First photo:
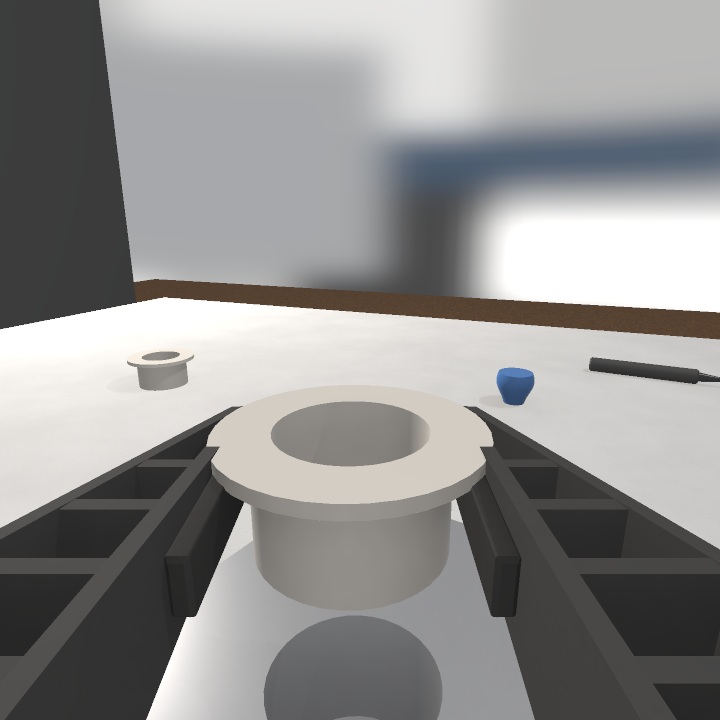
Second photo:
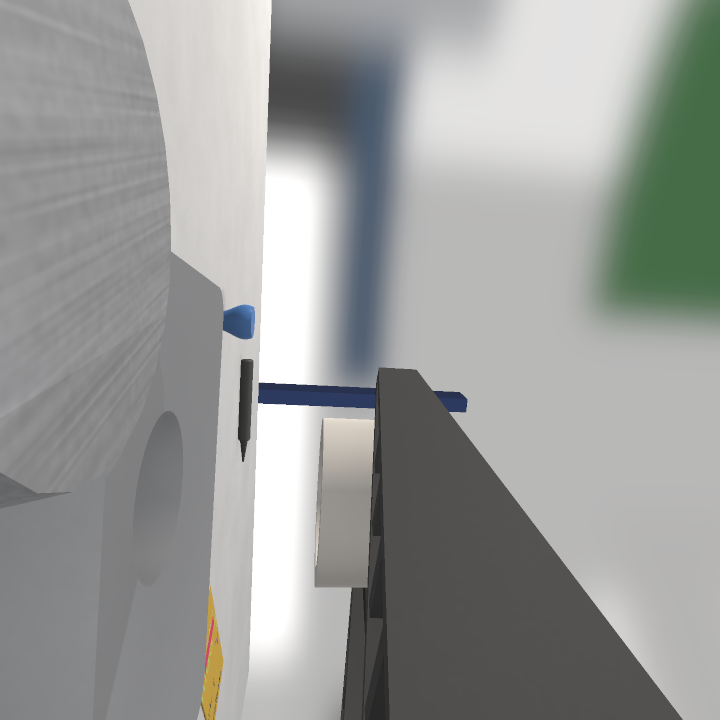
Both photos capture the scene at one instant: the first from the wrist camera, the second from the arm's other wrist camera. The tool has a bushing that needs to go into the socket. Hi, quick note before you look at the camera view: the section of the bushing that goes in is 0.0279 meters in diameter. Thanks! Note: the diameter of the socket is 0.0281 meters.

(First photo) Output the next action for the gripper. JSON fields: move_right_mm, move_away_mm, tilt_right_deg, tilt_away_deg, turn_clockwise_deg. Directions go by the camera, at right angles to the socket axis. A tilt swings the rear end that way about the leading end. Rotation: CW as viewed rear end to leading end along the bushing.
{"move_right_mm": 0.0, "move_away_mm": 0.0, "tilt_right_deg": 0, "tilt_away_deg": 0, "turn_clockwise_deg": 0}
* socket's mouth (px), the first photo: [353, 681]
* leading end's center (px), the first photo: [352, 539]
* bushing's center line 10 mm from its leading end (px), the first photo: [351, 477]
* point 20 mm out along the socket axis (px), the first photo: [352, 574]
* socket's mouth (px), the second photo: [161, 495]
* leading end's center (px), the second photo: [318, 499]
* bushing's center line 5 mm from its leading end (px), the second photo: [347, 499]
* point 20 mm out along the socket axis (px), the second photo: [283, 497]
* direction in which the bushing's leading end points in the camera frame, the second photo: [-0.99, -0.05, -0.11]
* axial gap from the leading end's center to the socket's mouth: 26.0 mm
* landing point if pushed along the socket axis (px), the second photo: [161, 495]
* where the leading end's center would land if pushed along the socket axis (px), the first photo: [353, 681]
